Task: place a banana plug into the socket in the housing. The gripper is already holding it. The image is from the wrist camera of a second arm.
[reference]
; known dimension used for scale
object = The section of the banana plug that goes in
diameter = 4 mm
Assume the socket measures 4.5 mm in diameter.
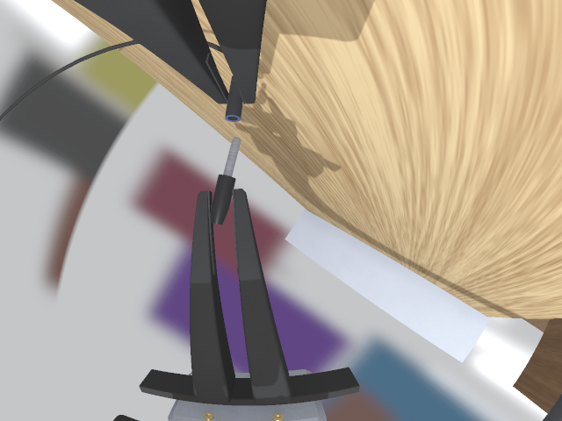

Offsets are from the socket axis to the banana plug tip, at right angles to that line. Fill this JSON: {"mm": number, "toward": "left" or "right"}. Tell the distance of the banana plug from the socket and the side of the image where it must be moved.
{"mm": 3.1, "toward": "left"}
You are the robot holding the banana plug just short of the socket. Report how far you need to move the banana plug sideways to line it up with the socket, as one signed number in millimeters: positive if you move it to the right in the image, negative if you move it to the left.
-3.1 mm
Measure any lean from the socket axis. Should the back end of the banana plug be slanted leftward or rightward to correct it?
It should be slanted rightward.
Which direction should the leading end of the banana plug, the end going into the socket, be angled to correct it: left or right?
left
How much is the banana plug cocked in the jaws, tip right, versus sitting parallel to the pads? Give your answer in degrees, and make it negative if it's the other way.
15
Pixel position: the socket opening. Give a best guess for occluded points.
(232, 118)
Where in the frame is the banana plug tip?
(237, 138)
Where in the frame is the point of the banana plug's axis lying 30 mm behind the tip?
(220, 203)
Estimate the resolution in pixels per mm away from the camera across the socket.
0.9
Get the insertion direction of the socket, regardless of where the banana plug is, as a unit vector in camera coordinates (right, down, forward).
[0.05, -1.00, 0.03]
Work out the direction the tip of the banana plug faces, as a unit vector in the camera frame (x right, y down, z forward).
[0.21, -0.98, 0.04]
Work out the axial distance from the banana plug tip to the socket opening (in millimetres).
9.4 mm
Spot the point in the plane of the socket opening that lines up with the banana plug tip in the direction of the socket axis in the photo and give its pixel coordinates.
(239, 119)
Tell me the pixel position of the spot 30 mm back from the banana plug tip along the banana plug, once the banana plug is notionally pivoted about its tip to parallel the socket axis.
(231, 205)
